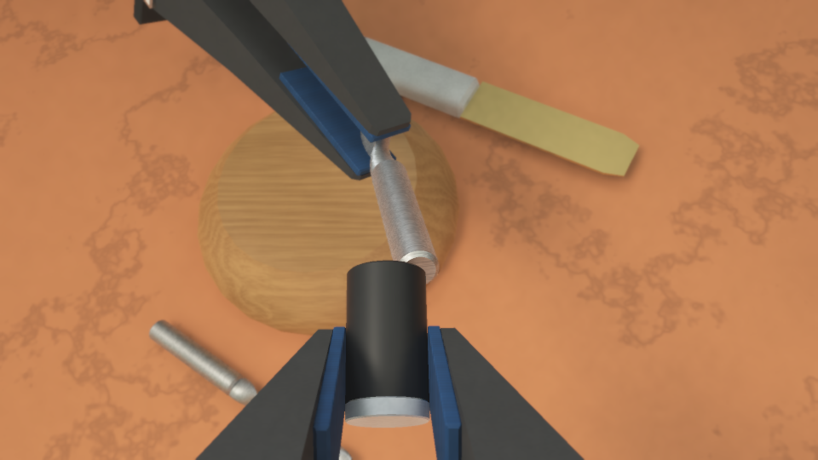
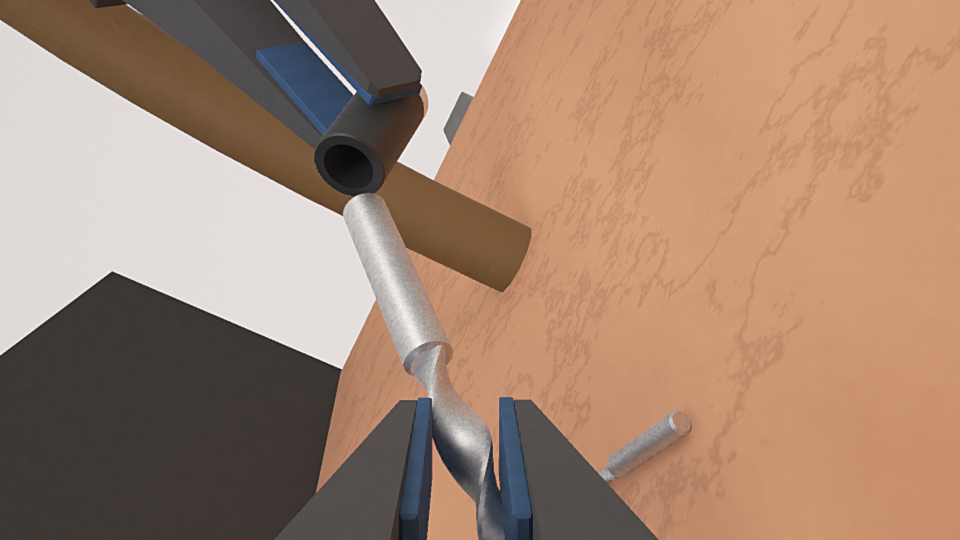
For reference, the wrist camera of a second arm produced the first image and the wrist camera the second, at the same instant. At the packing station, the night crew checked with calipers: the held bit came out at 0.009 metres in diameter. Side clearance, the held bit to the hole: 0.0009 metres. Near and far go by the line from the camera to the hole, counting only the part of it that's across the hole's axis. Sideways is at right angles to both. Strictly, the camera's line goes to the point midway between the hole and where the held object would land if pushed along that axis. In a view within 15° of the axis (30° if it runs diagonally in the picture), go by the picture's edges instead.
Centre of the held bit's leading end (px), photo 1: [418, 271]
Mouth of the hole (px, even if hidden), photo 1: [386, 273]
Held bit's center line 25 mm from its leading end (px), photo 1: [399, 210]
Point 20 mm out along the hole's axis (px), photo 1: [385, 181]
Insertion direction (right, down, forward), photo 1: [0.02, 0.92, -0.38]
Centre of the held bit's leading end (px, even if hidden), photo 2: [363, 208]
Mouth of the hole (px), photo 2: [348, 166]
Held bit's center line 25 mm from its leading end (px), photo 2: [399, 290]
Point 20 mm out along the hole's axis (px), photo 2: [307, 226]
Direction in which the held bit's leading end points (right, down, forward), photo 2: [-0.35, -0.66, 0.67]
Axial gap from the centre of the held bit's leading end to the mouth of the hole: 2.2 mm
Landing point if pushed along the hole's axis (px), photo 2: [367, 201]
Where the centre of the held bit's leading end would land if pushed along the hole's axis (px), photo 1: [418, 281]

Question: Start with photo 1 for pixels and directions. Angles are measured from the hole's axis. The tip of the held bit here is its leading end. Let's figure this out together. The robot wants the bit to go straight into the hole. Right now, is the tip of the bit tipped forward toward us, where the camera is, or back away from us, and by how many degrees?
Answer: Forward toward us, 36 degrees.

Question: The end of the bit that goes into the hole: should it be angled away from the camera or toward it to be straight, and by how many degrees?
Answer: Away from the camera, 36°

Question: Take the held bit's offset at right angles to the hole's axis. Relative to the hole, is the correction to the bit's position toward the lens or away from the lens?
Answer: Toward the lens

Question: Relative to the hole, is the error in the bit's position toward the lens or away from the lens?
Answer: Away from the lens

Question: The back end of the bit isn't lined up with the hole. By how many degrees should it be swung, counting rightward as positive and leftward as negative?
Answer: +8°
